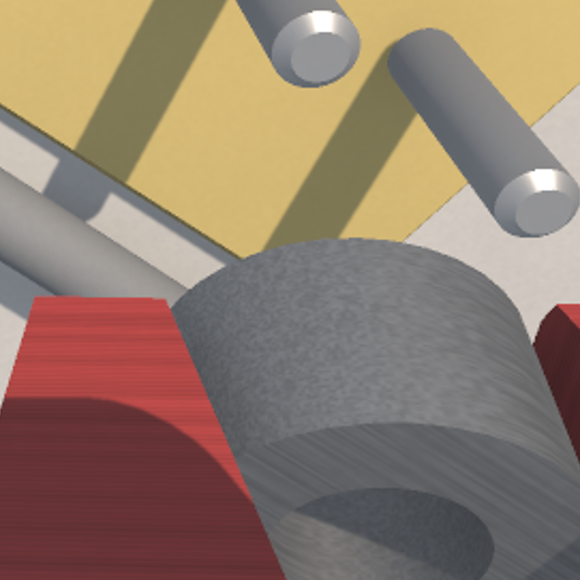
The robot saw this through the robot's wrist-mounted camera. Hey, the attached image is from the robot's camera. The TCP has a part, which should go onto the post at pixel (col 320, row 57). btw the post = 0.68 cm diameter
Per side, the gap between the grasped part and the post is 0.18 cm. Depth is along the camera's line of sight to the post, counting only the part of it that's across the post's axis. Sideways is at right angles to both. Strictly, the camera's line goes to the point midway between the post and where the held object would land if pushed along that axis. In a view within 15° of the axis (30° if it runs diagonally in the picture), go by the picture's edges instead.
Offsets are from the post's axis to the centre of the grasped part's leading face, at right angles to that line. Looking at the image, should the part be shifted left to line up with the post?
No
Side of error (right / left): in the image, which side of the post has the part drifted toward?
Left
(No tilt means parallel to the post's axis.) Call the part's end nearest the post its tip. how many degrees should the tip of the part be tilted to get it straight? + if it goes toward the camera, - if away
-5°
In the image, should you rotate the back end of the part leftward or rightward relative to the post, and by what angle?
Rightward, 9°
